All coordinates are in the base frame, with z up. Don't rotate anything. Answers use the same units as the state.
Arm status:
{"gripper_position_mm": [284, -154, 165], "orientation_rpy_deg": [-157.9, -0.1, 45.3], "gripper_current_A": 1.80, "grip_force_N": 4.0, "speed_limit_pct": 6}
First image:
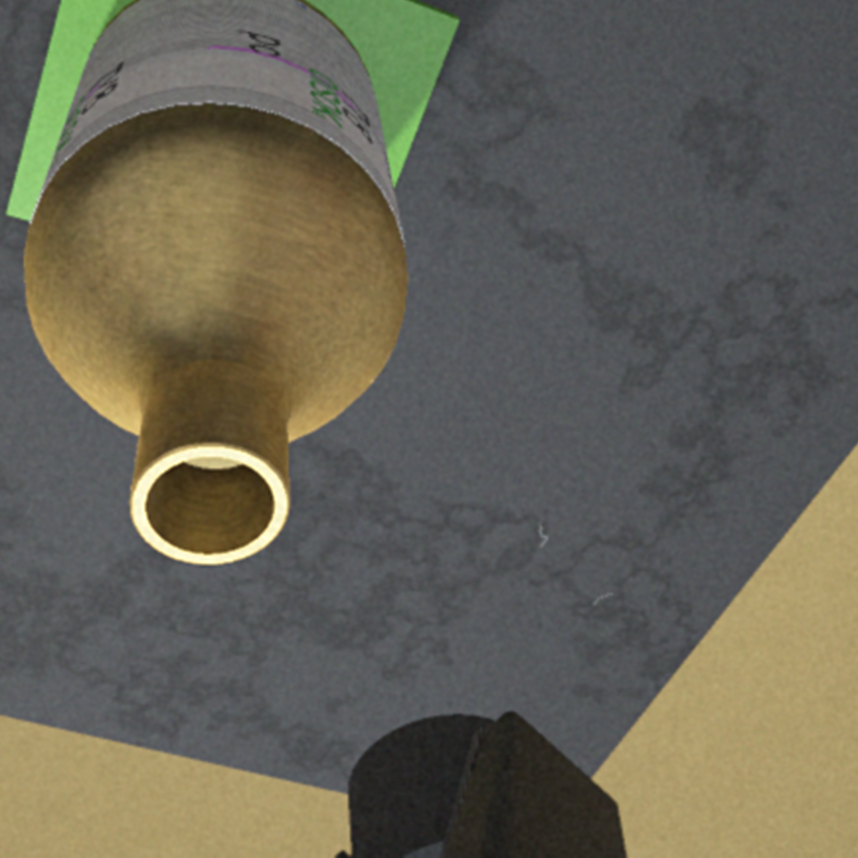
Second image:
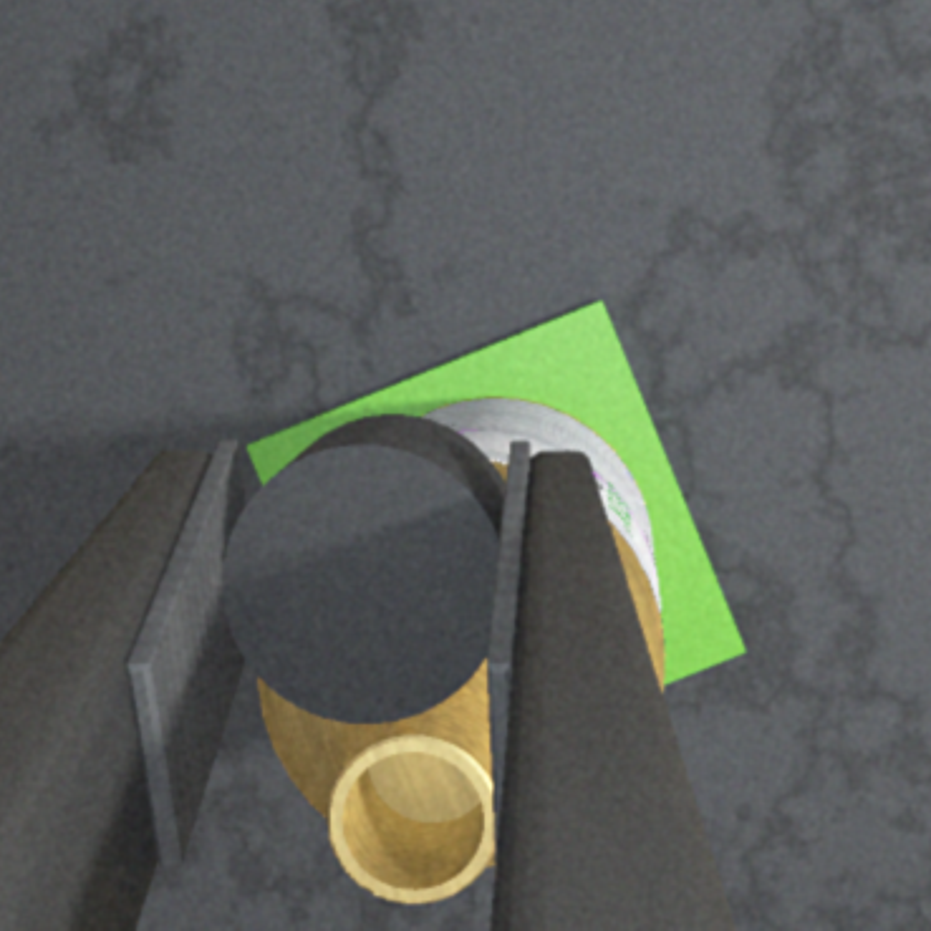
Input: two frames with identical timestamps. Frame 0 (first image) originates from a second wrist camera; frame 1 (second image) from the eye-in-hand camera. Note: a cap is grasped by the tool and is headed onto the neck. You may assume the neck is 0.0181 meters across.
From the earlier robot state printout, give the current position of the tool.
[284, -154, 165]
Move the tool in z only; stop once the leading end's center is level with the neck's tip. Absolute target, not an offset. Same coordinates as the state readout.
[284, -154, 141]
